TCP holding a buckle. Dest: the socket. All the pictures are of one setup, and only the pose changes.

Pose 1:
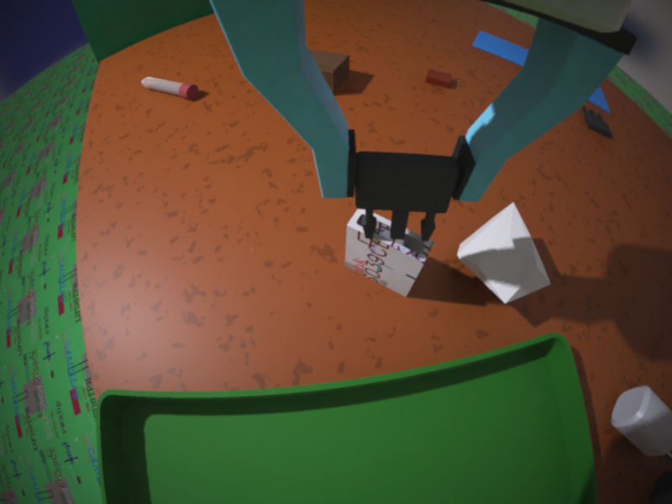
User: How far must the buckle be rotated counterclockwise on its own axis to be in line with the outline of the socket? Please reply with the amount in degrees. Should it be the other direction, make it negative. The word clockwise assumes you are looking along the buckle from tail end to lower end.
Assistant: -24
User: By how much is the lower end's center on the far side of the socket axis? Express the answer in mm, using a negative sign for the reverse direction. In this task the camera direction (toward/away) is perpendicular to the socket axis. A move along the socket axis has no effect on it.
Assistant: -0.9
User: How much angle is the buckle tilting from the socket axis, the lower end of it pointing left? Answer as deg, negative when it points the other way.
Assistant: -5
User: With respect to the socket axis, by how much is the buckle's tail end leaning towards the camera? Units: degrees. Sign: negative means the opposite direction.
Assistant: -1
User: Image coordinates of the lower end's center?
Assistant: [397, 235]
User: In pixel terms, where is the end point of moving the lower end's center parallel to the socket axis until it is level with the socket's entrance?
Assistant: [396, 237]

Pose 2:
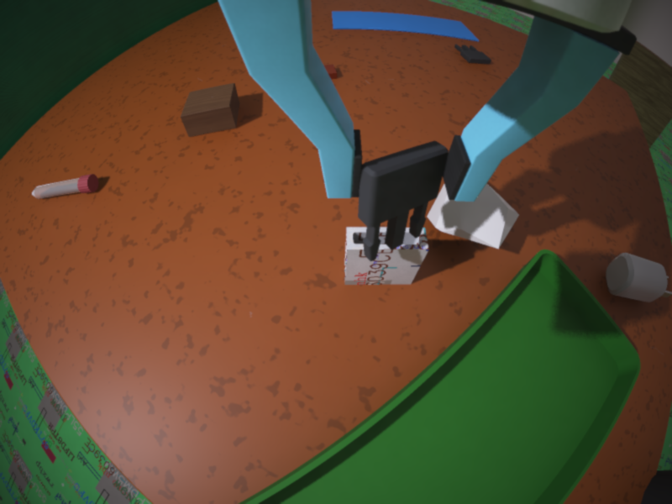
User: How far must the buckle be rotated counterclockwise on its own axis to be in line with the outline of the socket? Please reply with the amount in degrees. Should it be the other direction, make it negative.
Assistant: -32
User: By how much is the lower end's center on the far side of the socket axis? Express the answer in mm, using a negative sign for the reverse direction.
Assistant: -7.3
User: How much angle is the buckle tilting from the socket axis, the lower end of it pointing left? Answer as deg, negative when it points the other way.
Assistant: -4
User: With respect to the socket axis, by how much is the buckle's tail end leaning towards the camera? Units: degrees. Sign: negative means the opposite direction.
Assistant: -12
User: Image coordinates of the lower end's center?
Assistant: [393, 244]
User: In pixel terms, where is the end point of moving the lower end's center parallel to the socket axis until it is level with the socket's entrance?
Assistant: [390, 254]
